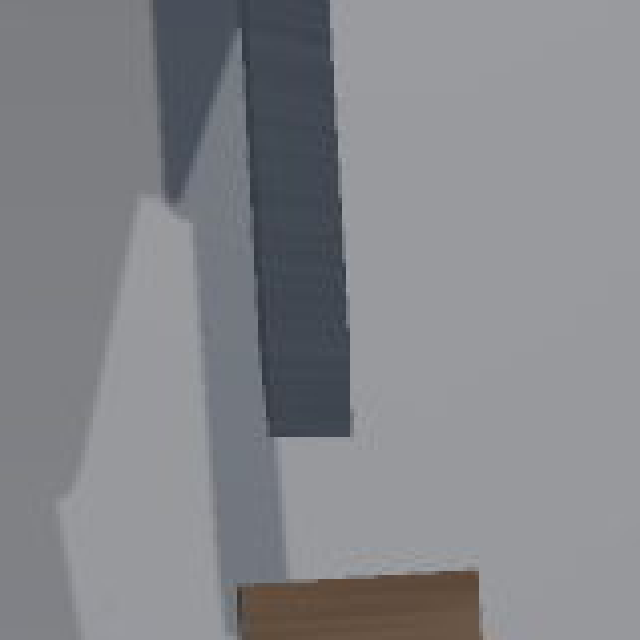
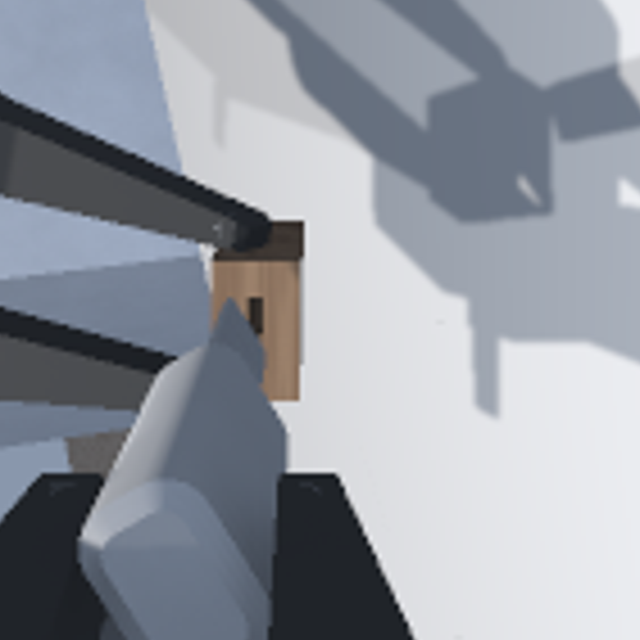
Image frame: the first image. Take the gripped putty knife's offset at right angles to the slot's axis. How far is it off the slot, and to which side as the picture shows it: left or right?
3.5 mm to the left
